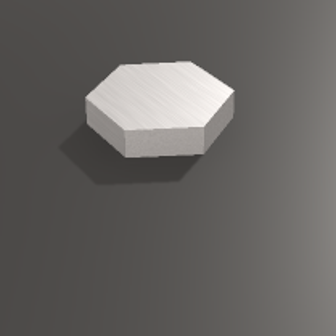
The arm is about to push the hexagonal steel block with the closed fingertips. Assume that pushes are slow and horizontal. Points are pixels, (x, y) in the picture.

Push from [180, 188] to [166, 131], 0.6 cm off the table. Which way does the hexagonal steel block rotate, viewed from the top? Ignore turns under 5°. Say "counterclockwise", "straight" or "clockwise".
straight
